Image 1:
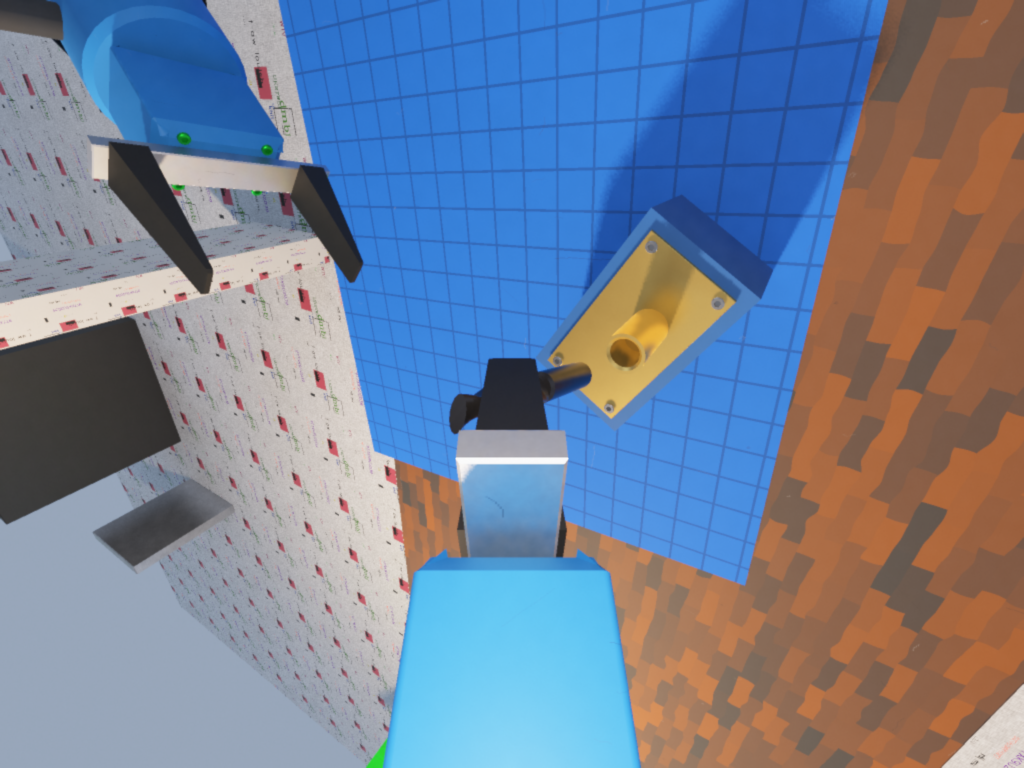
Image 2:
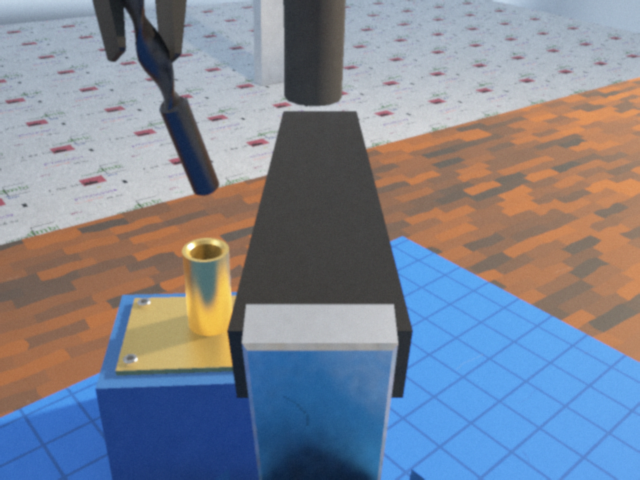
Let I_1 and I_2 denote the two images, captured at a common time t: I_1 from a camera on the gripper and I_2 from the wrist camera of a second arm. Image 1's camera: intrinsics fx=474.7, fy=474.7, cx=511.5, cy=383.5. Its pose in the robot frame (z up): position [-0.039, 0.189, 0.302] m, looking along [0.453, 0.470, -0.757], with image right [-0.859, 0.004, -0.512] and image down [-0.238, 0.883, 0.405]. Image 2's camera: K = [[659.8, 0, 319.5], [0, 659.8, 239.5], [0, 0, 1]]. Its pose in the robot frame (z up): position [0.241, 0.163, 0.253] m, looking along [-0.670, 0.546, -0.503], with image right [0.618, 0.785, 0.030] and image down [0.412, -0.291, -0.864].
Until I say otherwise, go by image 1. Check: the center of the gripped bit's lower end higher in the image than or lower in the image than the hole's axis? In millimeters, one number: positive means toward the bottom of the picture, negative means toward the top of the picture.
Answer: -1.6

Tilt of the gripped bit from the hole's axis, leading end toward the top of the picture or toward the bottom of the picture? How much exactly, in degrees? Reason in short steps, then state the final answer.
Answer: Leading end at (579, 374)
50 mm back along its center line: (525, 392)
If it were straight, that would be at (520, 432)
The difference has a component of 37.9 px toward the top of the picture
At about 2.58 px/mm, that's 37.9 / 2.58 = 14.7 mm
Its rear end leans asin(14.7 / 50) = 17° that way, so its leading end points toward the bottom of the picture
So: 17° down

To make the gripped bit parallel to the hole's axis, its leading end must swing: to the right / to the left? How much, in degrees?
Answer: 1° right
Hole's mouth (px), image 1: (623, 354)
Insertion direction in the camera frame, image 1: [0.51, -0.41, 0.76]
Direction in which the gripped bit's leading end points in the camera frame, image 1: [0.48, -0.13, 0.87]
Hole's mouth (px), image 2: (205, 249)
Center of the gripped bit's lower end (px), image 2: (207, 189)
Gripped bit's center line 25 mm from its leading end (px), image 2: (186, 136)
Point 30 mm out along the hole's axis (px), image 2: (201, 187)
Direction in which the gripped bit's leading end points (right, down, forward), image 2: [0.21, 0.75, 0.63]
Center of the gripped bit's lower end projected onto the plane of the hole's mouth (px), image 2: (211, 258)
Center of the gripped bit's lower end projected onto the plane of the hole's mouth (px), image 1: (608, 347)
